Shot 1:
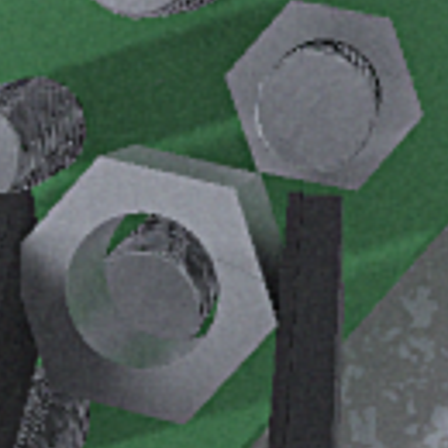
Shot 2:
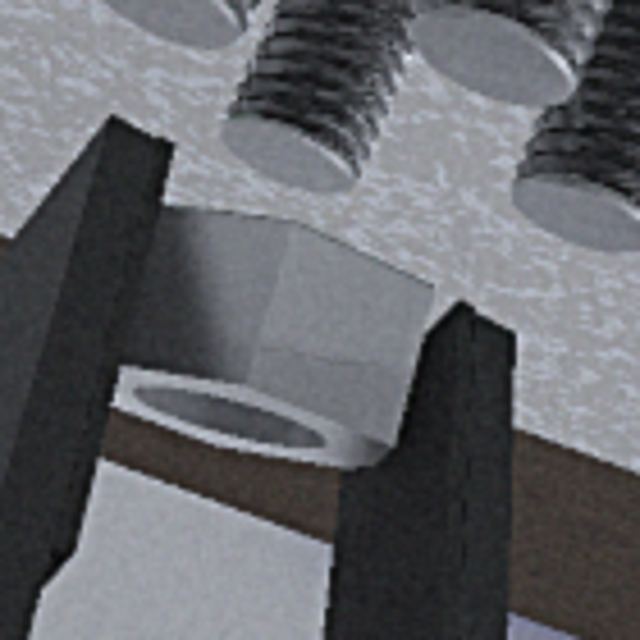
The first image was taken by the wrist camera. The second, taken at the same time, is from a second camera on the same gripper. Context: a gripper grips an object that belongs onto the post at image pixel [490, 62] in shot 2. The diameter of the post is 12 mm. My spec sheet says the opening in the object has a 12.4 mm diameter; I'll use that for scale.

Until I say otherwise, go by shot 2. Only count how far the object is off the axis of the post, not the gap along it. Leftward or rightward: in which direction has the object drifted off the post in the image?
Leftward
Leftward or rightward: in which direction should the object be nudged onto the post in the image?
Rightward
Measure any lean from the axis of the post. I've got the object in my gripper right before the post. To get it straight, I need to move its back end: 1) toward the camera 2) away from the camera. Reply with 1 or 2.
1
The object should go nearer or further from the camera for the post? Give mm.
Nearer, 4.9 mm.
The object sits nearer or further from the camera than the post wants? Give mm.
Further, 4.9 mm.
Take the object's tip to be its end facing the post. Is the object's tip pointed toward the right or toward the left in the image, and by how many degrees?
Toward the left, 6.7°
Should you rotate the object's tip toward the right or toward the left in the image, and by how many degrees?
Toward the right, 6.7°
